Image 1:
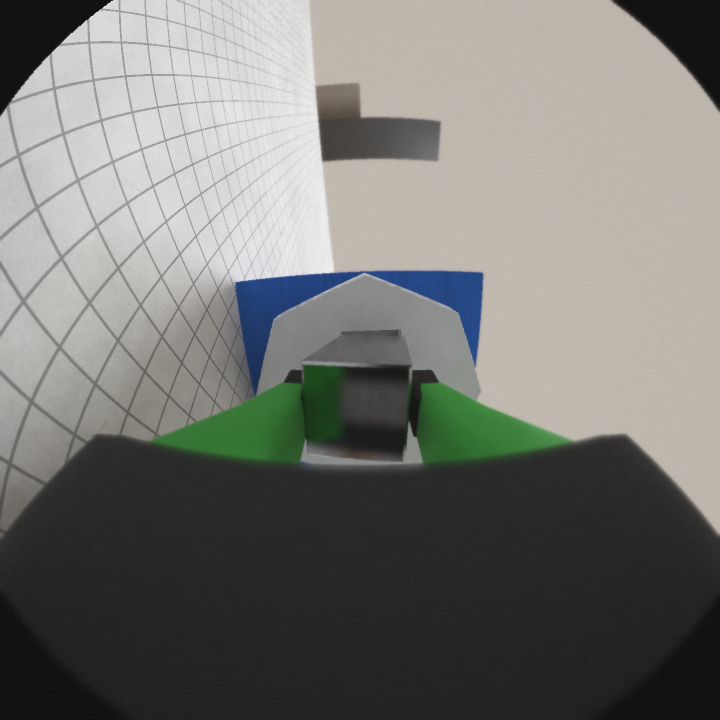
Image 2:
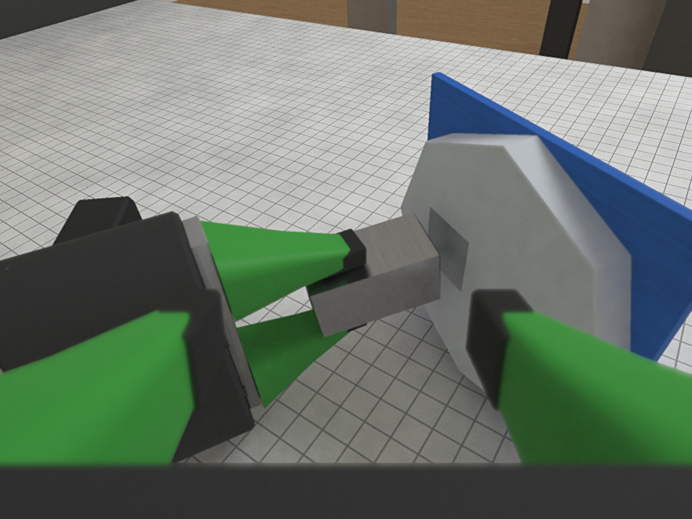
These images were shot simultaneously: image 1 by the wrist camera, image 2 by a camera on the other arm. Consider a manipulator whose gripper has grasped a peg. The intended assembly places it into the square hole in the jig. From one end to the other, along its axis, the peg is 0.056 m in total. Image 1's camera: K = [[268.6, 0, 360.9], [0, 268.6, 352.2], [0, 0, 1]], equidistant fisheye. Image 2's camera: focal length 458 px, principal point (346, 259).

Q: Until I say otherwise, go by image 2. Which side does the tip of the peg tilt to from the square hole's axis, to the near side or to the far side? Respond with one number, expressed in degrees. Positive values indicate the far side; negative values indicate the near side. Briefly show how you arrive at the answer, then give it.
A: If it were straight, the peg would be seen about 64° from end-on
It's seen about 76° from end-on
Its tail end leans 76 - 64 = 12° to the far side, so its tip points to the near side
Answer: -12

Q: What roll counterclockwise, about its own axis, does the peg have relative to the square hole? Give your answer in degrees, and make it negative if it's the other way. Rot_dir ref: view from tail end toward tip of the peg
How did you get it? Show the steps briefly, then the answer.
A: Across its tip, its midline runs from (416, 236) to (440, 276)
Matched to the square hole, that would run from (416, 236) to (440, 275)
So it's rolled about 2° clockwise
Answer: -2

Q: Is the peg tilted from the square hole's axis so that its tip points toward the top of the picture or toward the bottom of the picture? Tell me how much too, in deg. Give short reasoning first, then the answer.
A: Tip at (427, 255)
50 mm back along its center line: (321, 289)
If it were straight, that would be at (325, 293)
The difference has a component of 5.2 px toward the top of the picture
At about 2.33 px/mm, that's 5.2 / 2.33 = 2.2 mm
Its tail end leans asin(2.2 / 50) = 3° that way, so its tip points toward the bottom of the picture
Answer: Down, 3°
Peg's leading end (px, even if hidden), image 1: (372, 365)
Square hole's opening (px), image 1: (371, 359)
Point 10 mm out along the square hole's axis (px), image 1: (372, 367)
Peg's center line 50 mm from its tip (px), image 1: (357, 407)
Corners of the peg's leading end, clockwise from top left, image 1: (343, 336), (403, 337), (400, 394), (343, 392)
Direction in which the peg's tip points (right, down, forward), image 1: [0.12, -0.19, 0.97]
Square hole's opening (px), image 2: (445, 249)
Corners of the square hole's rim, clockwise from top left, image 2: (430, 206), (469, 242), (461, 292), (426, 254)
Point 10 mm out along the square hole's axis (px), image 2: (426, 256)
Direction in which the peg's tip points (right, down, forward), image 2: [0.95, -0.30, 0.08]
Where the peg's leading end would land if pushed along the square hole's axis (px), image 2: (445, 249)
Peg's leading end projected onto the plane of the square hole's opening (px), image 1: (371, 358)

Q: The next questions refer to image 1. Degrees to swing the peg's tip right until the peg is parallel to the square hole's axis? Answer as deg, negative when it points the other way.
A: -6

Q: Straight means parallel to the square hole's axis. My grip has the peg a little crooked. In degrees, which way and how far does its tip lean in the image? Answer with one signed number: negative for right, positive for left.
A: -6°
